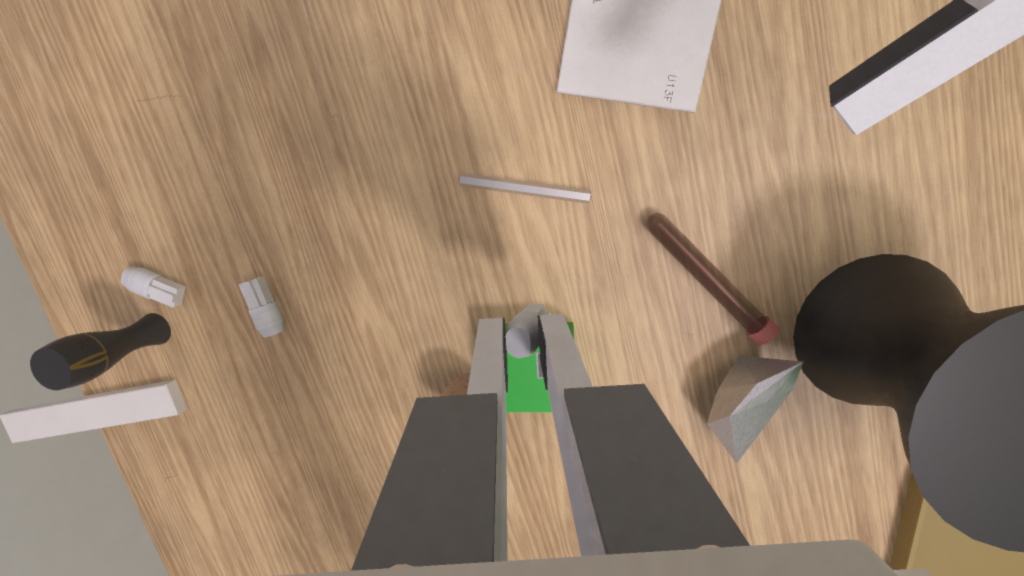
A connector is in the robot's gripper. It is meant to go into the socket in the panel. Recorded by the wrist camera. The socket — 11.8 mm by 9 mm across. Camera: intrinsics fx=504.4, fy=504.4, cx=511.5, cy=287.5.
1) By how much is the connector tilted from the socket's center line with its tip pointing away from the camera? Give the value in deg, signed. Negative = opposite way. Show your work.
Tip at (537, 317)
30 mm back along its center line: (519, 340)
If it were straight, that would be at (531, 341)
The difference has a component of 2.0 px further from the camera
At about 2.64 px/mm, that's 2.0 / 2.64 = 0.8 mm
Its tail end leans asin(0.8 / 30) = 2° that way, so its tip points nearer to the camera
Answer: -2
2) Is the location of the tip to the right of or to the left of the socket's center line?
left
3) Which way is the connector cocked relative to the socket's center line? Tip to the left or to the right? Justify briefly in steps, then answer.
Tip at (537, 317)
30 mm back along its center line: (519, 340)
If it were straight, that would be at (531, 341)
The difference has a component of 12.2 px to the left
At about 2.8 px/mm, that's 12.2 / 2.8 = 4.4 mm
Its tail end leans asin(4.4 / 30) = 8° that way, so its tip points to the right
Answer: right
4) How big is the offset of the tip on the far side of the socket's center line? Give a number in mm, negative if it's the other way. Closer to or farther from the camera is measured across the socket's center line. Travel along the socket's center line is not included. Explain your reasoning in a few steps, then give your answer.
Tip at (537, 317), socket at (545, 365)
Gap along the axis ≈ 25.7 mm
Pushed straight in, it lands at (541, 301)
Its miss has a component of 62.1 px nearer to the camera
Scale that way ≈ 2.02 px/mm
Offset = 62.1 / 2.02 = 30.7 mm
Answer: -30.7
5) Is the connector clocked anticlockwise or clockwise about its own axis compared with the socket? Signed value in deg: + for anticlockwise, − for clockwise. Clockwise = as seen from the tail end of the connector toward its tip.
0
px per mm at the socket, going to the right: 2.1
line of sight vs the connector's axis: 21°
